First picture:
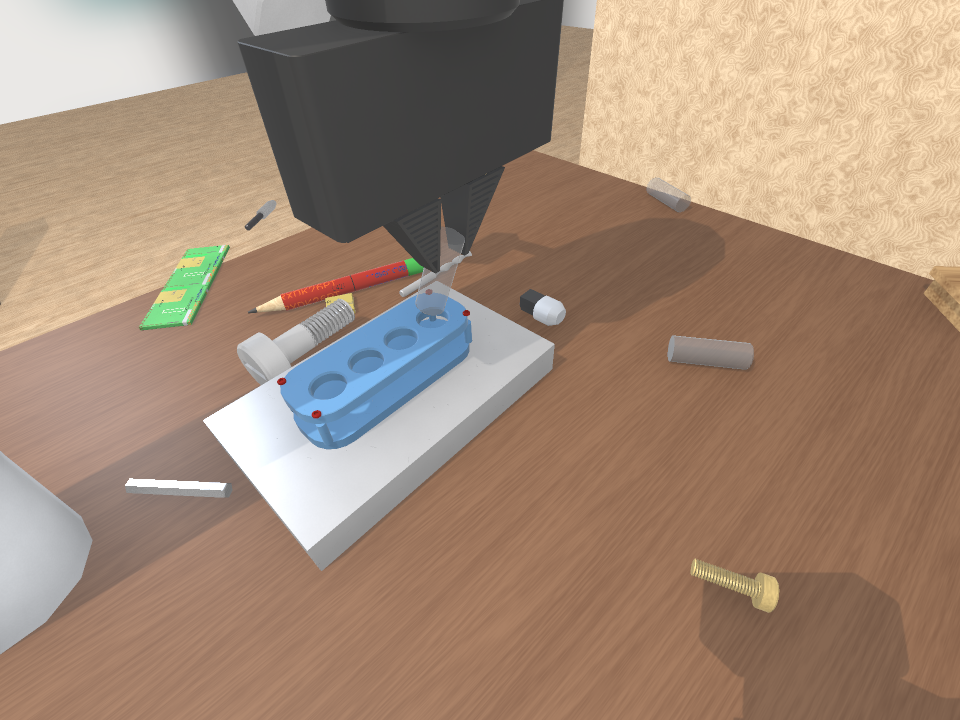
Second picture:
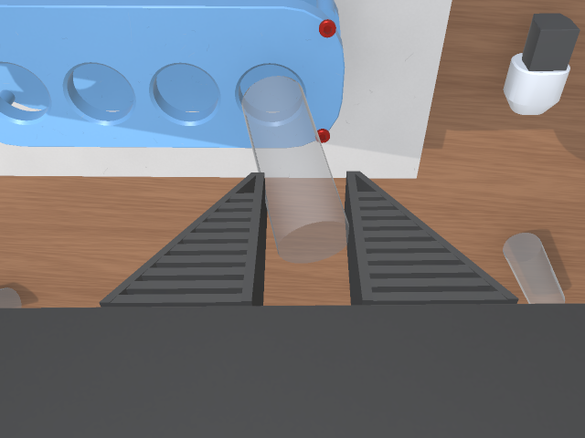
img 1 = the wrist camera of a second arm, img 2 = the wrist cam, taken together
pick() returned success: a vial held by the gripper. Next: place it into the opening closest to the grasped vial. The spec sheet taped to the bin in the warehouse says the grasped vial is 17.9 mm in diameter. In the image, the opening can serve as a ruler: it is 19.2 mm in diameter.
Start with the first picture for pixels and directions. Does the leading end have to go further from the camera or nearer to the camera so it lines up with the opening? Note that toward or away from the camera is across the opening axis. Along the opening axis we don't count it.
nearer

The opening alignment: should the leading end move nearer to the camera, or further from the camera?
nearer

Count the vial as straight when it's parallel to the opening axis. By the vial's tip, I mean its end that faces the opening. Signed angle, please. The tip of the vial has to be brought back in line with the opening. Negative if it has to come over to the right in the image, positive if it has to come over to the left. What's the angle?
-18.7°

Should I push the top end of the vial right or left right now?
Left

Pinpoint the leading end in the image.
(429, 306)

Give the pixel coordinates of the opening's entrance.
(432, 317)

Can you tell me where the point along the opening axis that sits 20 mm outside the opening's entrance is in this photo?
(429, 290)

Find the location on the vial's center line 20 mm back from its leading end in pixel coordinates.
(436, 280)

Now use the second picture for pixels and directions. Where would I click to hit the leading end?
(272, 98)

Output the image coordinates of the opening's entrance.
(270, 96)

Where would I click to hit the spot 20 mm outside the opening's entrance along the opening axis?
(267, 134)

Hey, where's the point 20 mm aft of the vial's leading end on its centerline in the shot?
(287, 150)

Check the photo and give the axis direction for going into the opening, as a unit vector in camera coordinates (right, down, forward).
[0.01, -0.68, 0.73]

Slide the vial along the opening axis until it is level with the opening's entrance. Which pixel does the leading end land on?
(273, 87)

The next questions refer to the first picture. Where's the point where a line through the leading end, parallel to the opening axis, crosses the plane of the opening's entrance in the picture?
(430, 314)

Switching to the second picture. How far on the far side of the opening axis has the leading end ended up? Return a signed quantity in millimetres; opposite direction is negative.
-3

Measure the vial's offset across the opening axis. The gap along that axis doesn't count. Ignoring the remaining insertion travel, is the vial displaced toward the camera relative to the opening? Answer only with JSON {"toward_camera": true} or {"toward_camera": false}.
{"toward_camera": true}
